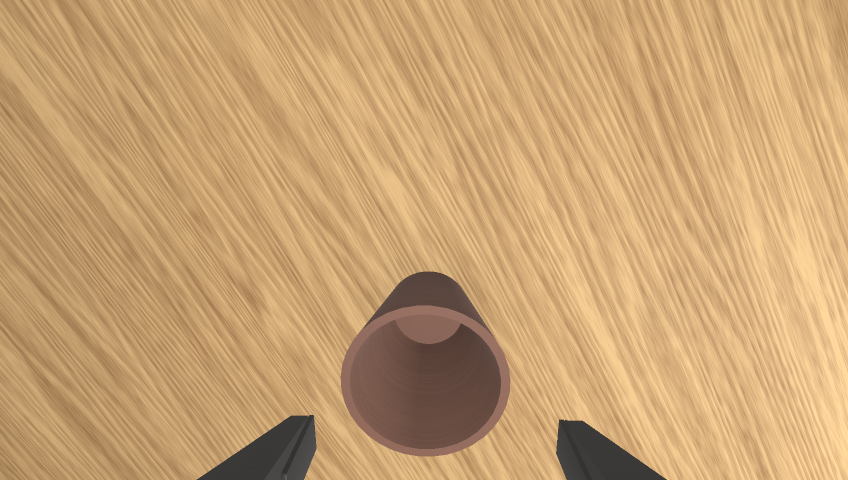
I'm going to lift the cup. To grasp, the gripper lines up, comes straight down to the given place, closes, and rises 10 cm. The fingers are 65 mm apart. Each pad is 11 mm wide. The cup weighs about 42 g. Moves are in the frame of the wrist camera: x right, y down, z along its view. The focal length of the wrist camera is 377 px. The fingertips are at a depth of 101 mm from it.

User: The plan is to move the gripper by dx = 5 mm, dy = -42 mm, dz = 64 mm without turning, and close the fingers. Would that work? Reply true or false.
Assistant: false

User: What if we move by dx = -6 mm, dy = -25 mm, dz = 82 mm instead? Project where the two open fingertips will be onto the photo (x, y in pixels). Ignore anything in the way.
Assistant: (351, 295) and (484, 296)

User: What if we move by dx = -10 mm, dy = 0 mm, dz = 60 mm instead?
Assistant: (331, 360) and (482, 362)
